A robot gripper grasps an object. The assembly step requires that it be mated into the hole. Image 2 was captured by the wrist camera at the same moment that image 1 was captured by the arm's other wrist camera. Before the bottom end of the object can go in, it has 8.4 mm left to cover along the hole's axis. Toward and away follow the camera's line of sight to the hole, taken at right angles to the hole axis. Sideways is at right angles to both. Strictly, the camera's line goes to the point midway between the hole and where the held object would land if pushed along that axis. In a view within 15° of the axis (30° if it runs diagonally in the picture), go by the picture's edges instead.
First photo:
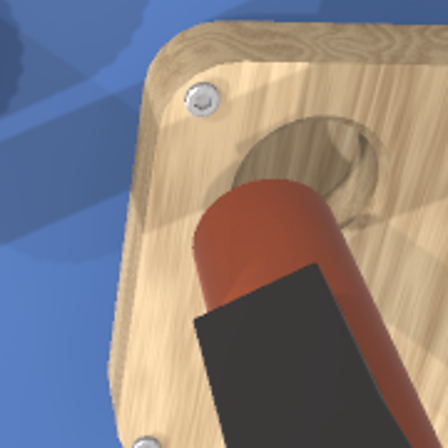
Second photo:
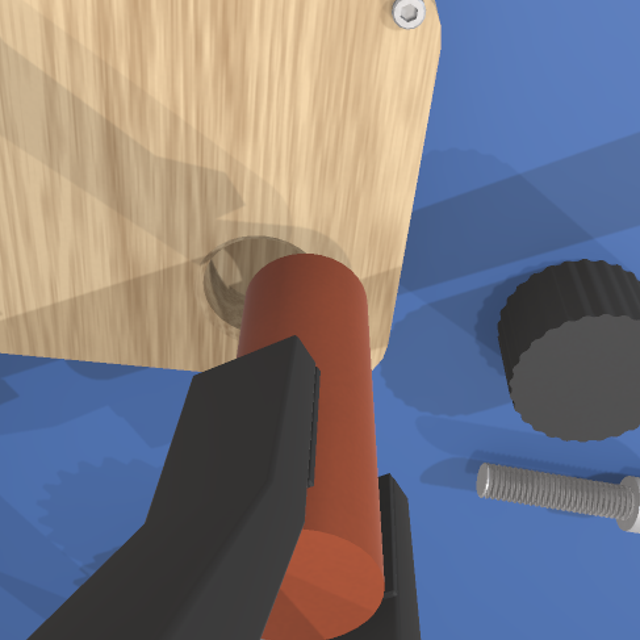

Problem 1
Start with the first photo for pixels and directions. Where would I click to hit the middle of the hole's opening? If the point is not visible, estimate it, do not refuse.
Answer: [310, 188]

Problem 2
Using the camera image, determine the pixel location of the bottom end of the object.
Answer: [263, 240]

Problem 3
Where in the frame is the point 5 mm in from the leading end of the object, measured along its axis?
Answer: [270, 259]

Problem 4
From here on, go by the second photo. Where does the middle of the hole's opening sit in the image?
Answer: [260, 292]

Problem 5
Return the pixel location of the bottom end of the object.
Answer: [306, 305]

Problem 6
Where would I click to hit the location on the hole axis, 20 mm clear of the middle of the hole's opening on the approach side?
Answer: [248, 365]

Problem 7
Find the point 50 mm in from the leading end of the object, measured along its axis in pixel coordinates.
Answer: [296, 547]

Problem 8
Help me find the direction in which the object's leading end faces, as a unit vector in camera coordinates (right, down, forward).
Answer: [-0.01, -0.58, 0.82]

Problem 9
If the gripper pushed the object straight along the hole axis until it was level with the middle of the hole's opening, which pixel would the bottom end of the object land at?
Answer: [308, 277]

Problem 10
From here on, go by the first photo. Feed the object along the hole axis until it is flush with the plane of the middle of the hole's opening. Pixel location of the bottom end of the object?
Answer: [251, 211]

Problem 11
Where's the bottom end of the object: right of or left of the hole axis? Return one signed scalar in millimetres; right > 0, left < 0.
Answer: -9.1

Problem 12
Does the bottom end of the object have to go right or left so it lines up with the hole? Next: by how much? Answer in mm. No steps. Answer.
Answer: right, 9.1 mm
